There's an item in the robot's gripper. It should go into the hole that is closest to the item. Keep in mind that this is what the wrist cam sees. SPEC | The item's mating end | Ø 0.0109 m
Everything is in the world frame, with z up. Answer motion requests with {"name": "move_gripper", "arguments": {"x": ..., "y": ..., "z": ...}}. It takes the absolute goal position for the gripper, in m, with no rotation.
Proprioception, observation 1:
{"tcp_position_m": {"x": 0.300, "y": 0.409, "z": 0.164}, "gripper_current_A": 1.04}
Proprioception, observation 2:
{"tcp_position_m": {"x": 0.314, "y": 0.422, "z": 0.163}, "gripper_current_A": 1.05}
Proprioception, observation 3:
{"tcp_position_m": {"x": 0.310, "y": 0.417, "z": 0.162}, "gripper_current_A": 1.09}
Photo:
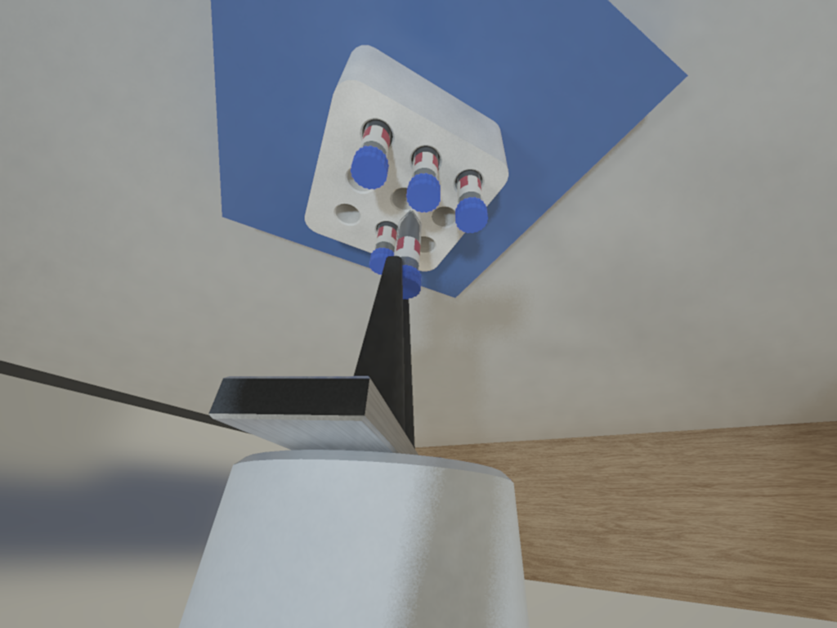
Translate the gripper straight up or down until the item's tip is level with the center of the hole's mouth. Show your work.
Now at {"x": 0.310, "y": 0.417, "z": 0.162}
Move by {"x": 0.000, "y": 0.000, "z": -0.010}
x: 0.310 + 0.000 = 0.310
y: 0.417 + 0.000 = 0.417
z: 0.162 - 0.010 = 0.152
Answer: {"name": "move_gripper", "arguments": {"x": 0.310, "y": 0.417, "z": 0.152}}
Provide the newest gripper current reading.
1.09 A
